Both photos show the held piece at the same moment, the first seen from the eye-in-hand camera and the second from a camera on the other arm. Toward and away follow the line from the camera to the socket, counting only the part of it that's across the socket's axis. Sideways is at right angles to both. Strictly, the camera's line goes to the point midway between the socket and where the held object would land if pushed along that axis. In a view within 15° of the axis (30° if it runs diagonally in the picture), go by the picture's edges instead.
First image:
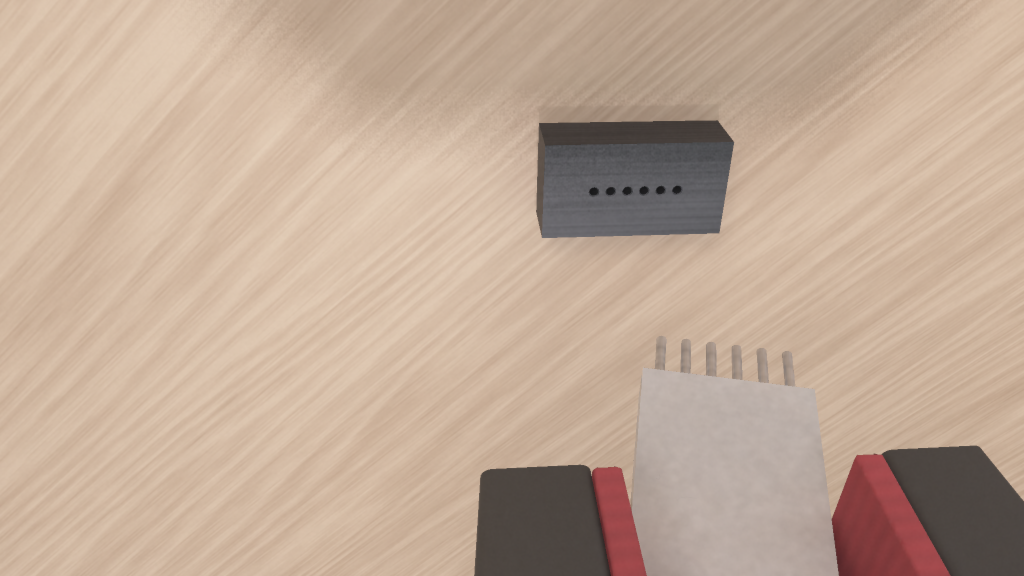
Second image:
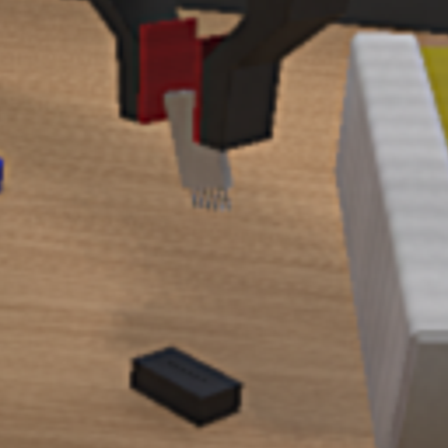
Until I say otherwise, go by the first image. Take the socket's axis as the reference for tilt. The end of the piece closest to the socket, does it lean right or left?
It leans right.

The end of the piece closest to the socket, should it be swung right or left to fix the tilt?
It should be swung left.

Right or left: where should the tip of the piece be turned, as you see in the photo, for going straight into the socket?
left

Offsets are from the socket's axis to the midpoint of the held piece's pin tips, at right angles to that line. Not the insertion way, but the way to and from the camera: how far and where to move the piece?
3.9 mm farther from the camera

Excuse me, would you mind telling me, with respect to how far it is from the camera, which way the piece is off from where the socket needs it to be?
Too near the camera
